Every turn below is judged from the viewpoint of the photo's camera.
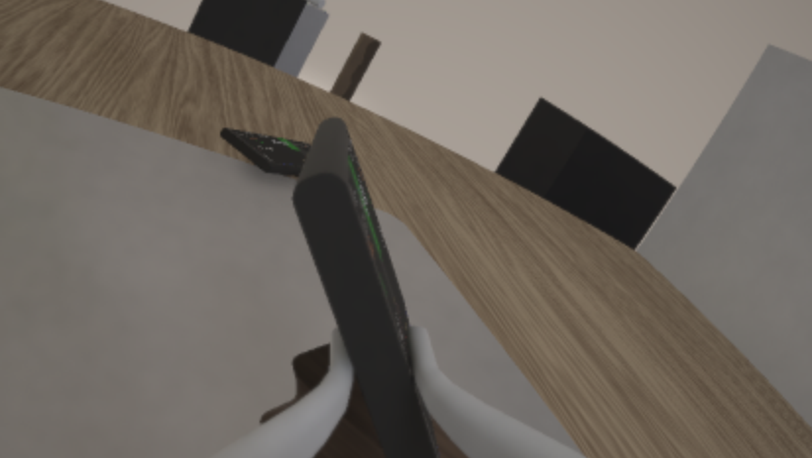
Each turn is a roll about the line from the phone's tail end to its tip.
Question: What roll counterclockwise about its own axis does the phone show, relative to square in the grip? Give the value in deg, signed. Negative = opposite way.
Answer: 19

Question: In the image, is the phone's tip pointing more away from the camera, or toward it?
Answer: away
